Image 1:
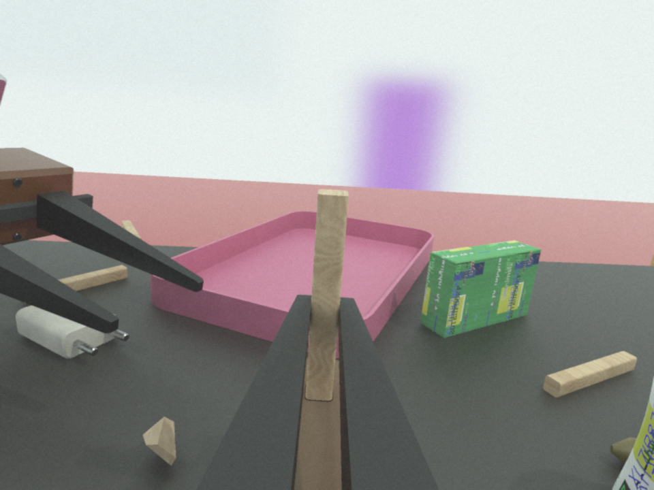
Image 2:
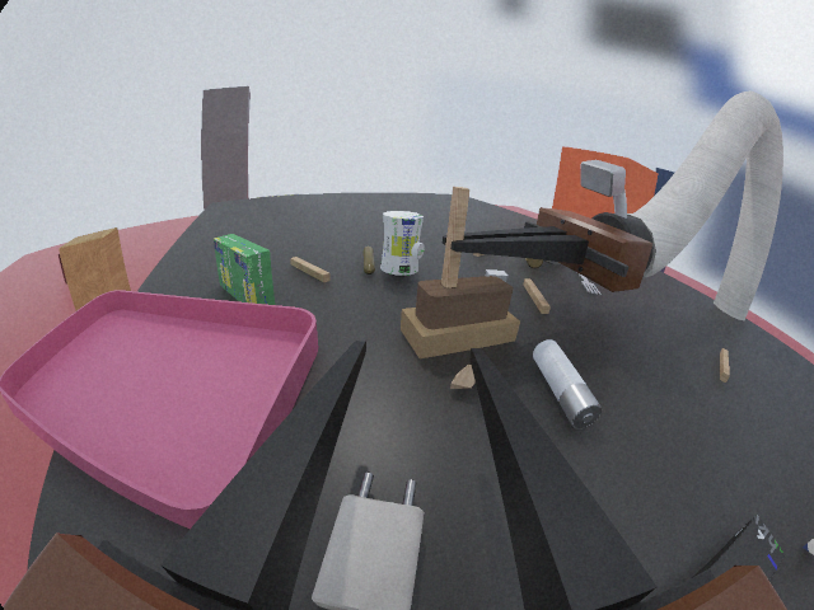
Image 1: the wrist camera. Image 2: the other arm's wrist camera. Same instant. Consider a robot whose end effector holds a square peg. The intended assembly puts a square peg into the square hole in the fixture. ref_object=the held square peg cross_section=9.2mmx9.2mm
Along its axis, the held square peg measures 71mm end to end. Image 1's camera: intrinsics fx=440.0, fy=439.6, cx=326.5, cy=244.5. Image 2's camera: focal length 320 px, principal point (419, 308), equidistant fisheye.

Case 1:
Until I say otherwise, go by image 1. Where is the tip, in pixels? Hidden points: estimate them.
(319, 391)

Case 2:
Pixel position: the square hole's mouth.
(319, 392)

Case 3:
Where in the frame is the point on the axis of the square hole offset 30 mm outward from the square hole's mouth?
(324, 314)

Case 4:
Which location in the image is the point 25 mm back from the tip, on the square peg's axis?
(323, 328)

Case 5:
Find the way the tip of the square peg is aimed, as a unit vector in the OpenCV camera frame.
[-0.07, 0.95, 0.29]

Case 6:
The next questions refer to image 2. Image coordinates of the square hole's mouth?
(448, 285)

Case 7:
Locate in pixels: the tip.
(448, 284)

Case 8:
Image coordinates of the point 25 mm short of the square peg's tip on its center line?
(453, 252)

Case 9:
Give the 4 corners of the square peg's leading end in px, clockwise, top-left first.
(440, 282), (451, 282), (457, 287), (445, 287)

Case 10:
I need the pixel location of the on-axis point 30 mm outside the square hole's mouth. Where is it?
(454, 245)

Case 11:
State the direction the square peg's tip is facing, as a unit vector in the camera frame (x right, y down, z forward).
[-0.09, 0.88, 0.46]

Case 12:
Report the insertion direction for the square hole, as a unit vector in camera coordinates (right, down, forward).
[-0.09, 0.88, 0.46]

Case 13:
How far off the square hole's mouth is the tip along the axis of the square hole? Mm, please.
0 mm

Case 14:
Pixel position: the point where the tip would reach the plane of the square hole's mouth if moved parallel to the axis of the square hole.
(448, 285)

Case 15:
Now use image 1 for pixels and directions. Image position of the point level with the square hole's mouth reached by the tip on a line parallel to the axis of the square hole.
(319, 392)

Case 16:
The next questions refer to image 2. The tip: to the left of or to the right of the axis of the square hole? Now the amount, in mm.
0 mm

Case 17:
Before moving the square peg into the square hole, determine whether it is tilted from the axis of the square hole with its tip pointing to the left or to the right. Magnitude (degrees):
0°
